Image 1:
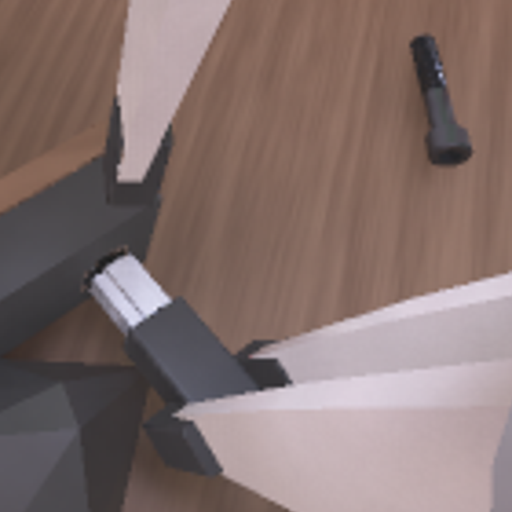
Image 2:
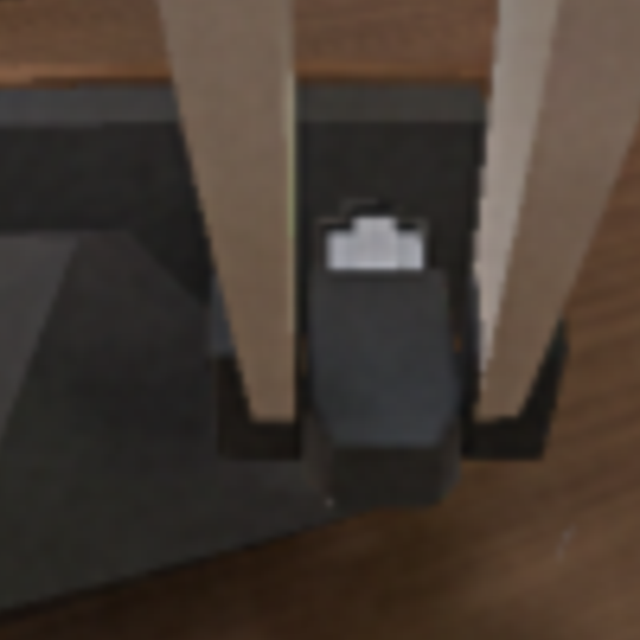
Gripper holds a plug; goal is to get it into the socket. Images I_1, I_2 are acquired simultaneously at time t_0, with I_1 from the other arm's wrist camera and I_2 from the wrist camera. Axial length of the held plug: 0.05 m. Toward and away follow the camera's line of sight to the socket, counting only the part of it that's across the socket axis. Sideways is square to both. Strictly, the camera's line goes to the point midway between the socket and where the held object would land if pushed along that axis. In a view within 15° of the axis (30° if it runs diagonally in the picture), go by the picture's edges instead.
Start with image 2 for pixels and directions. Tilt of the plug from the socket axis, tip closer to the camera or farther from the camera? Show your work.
If it were straight, the plug would be seen about 22° from end-on
It's seen about 26° from end-on
Its tail end leans 26 - 22 = 4° farther from the camera, so its tip points closer to the camera
=> closer

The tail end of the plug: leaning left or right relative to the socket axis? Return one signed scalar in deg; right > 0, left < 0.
-1
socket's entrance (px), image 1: (104, 267)
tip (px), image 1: (109, 271)
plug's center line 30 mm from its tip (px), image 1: (193, 373)
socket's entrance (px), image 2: (370, 250)
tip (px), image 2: (373, 254)
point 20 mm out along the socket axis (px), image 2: (376, 314)
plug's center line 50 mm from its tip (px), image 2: (385, 475)
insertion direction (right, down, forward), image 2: [0.00, -0.46, 0.89]
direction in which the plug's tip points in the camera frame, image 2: [0.01, -0.51, 0.86]
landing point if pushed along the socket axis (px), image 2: (373, 249)
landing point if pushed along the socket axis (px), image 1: (105, 266)

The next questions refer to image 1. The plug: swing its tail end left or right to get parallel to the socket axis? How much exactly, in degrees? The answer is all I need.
right, 2 degrees
